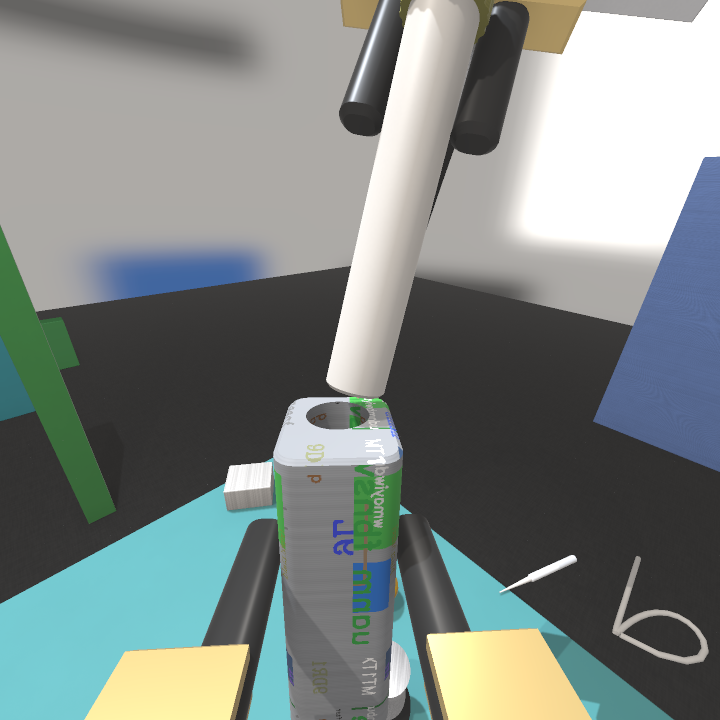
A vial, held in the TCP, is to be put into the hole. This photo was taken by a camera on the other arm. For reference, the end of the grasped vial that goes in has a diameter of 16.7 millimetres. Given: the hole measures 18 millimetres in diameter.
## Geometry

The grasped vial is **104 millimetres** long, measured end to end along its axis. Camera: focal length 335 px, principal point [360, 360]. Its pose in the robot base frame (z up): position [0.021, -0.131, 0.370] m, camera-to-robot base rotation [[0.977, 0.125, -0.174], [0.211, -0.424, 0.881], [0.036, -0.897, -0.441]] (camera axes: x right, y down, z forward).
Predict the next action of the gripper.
Swing the vial's back end 13° to the left and 5° toward the viewer, pivoting on its tip. Move the vial 4.7 mm to the left and 0.8 mm toward the viewer. Then push it straight in.
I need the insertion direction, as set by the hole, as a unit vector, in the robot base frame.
[0.06, -0.16, -0.99]
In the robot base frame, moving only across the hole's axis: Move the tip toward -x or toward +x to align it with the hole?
-x
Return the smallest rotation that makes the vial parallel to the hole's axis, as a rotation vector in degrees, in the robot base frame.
[8, -11, 2]
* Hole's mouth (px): [337, 414]
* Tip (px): [354, 388]
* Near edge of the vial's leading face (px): [355, 397]
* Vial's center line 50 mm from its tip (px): [398, 204]
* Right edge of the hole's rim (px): [369, 414]
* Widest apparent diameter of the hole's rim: 63 px
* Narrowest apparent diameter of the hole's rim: 28 px
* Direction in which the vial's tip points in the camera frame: [-0.23, 0.96, 0.18]
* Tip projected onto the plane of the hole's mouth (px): [354, 413]
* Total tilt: 14°
